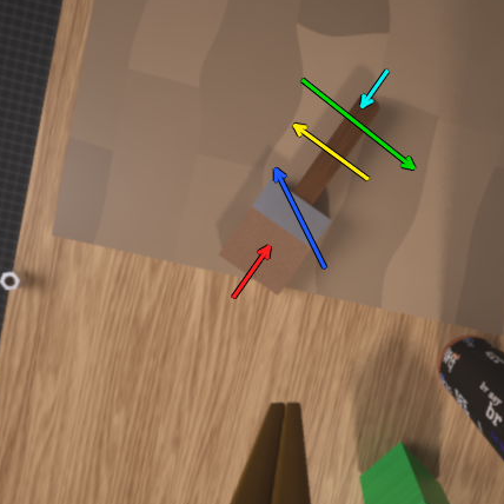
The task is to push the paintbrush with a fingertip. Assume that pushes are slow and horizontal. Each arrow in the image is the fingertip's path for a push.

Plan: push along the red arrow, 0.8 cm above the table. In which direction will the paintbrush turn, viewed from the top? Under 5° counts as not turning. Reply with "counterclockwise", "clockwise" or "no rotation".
no rotation
